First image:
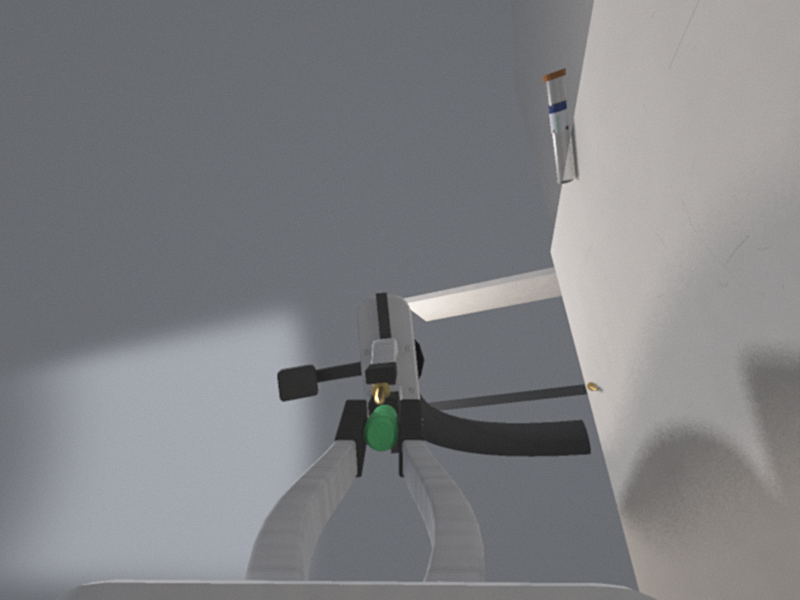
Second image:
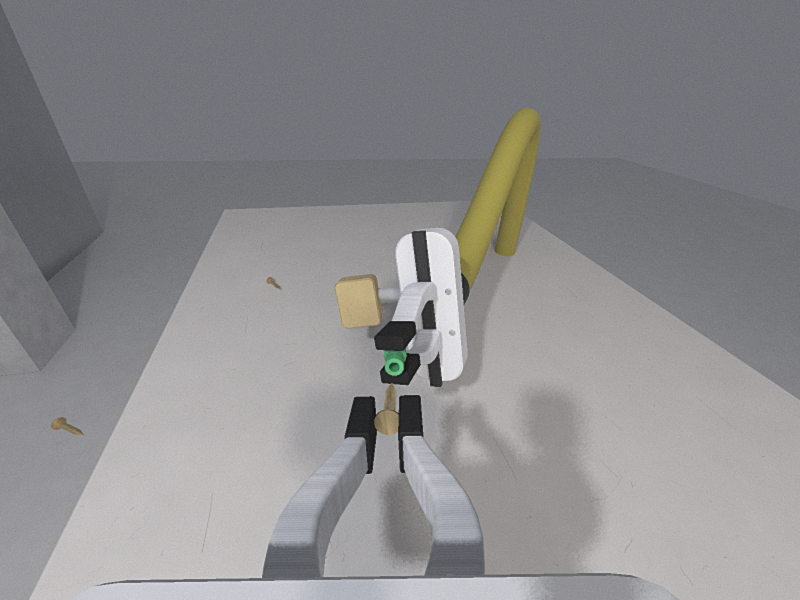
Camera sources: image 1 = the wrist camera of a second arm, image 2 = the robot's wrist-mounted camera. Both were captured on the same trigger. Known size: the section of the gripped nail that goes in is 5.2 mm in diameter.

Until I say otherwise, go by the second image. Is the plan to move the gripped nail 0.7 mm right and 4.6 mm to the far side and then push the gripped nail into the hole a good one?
Not yet. Swing the gripped nail's back end 2.9 deg to the far side, pivoting on its tip. Then make that move, and guide it straight in.

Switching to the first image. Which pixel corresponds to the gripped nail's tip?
(379, 403)

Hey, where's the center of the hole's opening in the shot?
(384, 416)

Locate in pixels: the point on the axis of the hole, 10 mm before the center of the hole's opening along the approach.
(386, 410)

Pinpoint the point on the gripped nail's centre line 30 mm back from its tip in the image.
(380, 391)

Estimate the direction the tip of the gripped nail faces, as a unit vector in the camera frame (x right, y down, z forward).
[0.03, -0.05, -1.00]

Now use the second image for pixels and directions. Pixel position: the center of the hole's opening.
(394, 367)

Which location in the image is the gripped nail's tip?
(391, 383)

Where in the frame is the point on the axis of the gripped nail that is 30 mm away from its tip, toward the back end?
(388, 418)

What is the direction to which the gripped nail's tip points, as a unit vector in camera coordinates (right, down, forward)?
[0.02, -0.26, 0.97]

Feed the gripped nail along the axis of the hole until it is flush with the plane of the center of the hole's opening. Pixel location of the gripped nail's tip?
(393, 359)

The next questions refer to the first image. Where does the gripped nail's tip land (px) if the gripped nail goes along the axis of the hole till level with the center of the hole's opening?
(374, 417)
